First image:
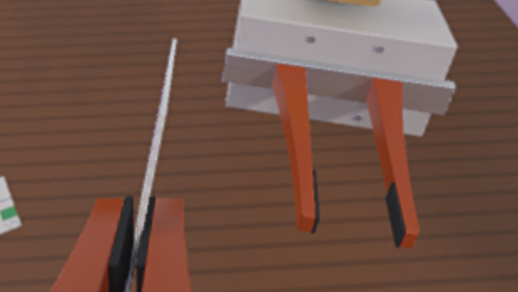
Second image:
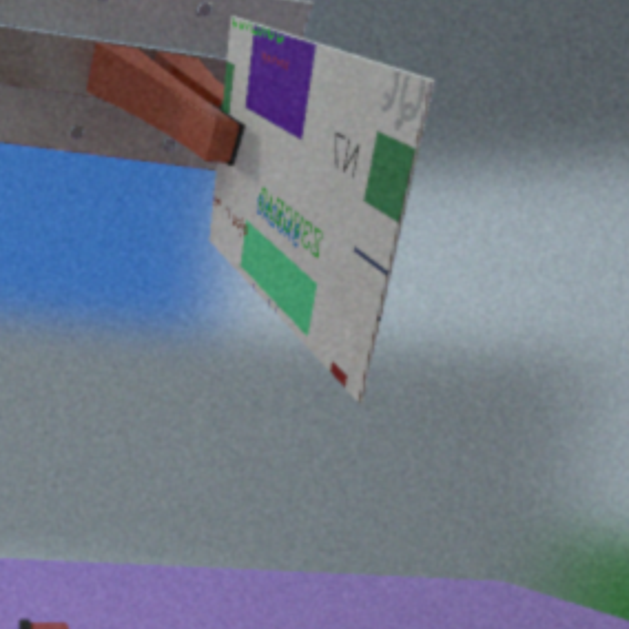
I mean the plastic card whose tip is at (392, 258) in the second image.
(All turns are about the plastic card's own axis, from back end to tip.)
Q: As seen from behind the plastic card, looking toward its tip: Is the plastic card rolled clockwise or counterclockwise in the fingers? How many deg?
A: 11° clockwise
